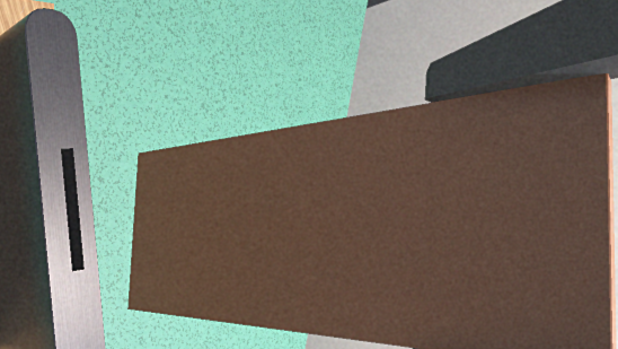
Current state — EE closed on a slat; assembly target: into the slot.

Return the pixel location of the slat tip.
(137, 231)
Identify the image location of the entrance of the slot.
(72, 209)
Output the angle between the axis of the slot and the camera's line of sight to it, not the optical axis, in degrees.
33 deg
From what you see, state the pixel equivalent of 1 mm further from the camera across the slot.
2.2
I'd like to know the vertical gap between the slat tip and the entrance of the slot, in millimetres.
50.3 mm
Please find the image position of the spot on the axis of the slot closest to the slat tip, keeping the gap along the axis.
(161, 201)
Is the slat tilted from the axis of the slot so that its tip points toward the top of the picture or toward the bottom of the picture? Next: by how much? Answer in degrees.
0 deg
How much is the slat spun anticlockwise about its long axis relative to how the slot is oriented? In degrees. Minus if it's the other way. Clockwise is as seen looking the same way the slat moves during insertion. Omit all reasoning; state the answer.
-12
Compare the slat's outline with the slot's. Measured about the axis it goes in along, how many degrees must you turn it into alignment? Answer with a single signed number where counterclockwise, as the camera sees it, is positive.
+12 degrees
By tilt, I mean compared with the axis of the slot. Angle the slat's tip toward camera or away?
away
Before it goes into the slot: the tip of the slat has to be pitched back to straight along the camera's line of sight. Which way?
Away from the lens
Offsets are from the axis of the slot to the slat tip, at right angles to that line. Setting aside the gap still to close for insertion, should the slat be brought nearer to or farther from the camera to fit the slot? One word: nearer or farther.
farther
